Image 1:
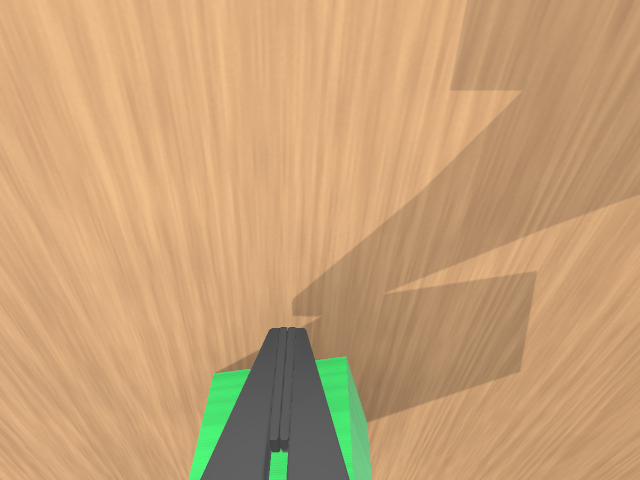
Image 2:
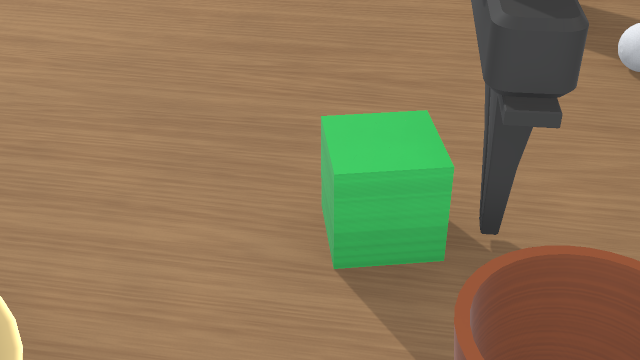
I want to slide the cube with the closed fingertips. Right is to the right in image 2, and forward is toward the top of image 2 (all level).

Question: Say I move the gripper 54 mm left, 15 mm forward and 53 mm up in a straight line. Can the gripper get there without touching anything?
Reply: No
